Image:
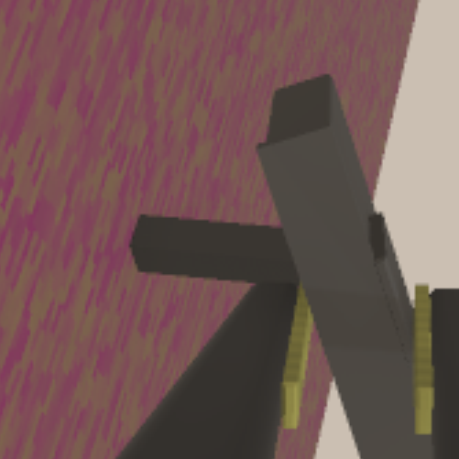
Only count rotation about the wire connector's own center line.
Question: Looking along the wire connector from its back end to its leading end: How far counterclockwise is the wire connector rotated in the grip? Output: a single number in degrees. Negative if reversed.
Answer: +19

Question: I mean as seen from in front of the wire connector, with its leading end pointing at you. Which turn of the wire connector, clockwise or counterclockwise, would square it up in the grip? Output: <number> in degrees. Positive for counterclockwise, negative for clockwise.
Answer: +19

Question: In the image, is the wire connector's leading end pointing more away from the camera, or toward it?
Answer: away
